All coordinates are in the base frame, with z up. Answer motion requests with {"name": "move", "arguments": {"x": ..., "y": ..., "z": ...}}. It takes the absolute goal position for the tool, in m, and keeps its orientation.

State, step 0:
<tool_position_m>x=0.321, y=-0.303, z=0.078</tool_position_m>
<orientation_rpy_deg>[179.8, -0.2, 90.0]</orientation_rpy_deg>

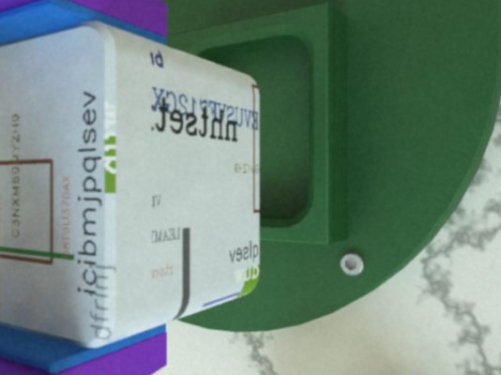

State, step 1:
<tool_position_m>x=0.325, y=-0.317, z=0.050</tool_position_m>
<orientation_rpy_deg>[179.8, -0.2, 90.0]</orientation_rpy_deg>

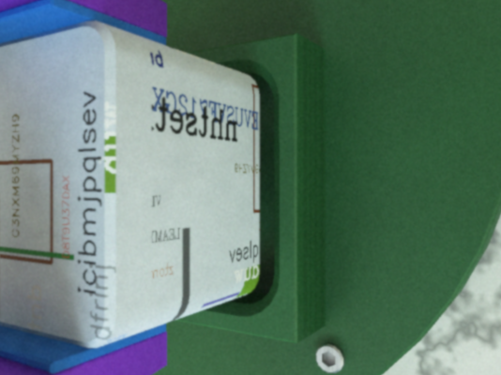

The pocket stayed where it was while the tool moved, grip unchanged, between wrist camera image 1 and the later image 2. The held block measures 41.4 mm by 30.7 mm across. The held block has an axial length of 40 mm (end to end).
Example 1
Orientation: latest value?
[179.8, -0.2, 90.0]

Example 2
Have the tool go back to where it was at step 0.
{"name": "move", "arguments": {"x": 0.321, "y": -0.303, "z": 0.078}}
